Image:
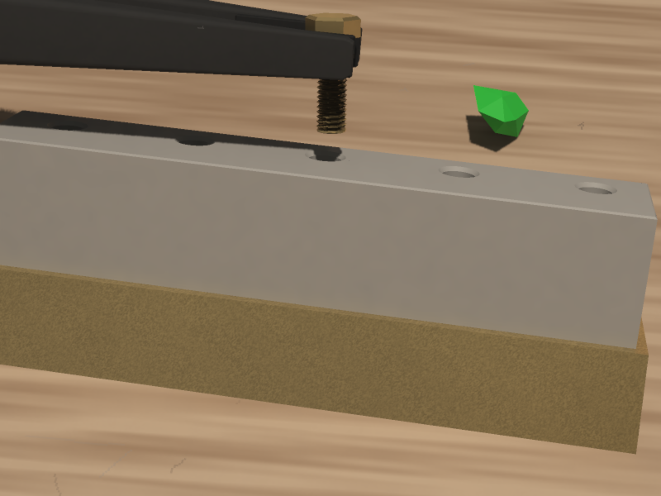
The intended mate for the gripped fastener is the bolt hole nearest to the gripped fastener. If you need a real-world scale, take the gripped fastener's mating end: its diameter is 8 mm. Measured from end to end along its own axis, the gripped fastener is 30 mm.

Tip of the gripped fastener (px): x=331, y=131
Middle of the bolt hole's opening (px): x=325, y=155
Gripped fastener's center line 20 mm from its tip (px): x=332, y=54
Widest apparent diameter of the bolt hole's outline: 33 px
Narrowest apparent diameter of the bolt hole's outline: 8 px
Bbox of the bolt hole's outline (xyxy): [308, 151, 341, 160]
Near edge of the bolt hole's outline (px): x=325, y=160
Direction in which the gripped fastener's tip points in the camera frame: [-0.01, 0.96, 0.27]
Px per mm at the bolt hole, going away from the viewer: 1.0
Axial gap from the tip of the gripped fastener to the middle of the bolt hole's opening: 7 mm
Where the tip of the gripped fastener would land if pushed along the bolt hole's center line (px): x=329, y=156
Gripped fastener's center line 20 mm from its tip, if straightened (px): x=337, y=55
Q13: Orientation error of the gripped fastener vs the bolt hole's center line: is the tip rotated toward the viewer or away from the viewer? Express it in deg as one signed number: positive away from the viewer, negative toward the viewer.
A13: -3
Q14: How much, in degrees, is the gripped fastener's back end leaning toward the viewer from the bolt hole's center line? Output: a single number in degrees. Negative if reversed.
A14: -3
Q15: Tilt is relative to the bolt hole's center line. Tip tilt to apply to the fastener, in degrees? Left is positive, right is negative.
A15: +4°
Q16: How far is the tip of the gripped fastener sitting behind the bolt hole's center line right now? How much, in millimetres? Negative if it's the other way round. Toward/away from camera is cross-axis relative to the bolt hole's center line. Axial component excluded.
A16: 0
